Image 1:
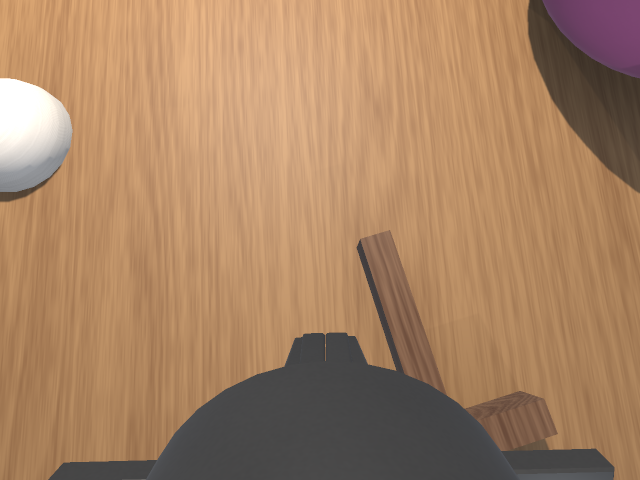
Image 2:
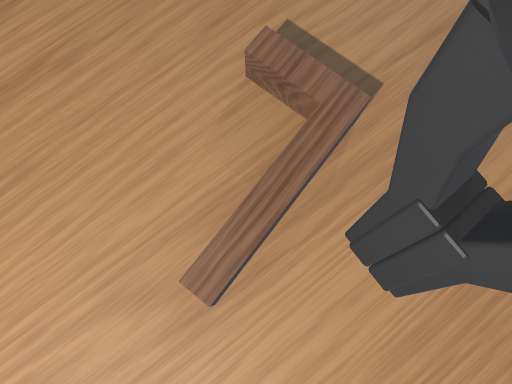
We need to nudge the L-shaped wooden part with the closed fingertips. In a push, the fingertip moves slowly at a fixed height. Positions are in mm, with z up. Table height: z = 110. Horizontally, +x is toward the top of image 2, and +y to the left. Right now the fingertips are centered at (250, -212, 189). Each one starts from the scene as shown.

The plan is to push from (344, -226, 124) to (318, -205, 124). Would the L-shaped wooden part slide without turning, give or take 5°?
Yes

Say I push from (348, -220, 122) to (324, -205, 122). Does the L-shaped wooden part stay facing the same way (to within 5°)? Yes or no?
Yes

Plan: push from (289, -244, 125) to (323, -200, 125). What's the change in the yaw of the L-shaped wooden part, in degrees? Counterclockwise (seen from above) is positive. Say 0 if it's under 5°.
27

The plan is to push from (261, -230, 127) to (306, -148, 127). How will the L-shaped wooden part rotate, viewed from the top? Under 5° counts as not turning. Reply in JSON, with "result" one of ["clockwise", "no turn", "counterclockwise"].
{"result": "clockwise"}

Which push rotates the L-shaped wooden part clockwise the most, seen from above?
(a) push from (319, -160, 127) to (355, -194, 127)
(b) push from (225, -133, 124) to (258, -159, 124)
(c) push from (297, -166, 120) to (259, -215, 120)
(a)

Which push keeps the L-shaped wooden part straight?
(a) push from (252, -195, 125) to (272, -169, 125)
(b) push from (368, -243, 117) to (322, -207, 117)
(b)

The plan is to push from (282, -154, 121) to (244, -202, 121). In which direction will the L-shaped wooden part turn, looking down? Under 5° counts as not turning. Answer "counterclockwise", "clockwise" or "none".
counterclockwise

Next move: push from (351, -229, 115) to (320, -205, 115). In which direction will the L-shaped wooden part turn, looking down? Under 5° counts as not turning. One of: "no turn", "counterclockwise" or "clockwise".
no turn

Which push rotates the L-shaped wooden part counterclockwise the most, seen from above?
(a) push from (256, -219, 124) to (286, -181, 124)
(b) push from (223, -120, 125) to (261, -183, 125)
(b)
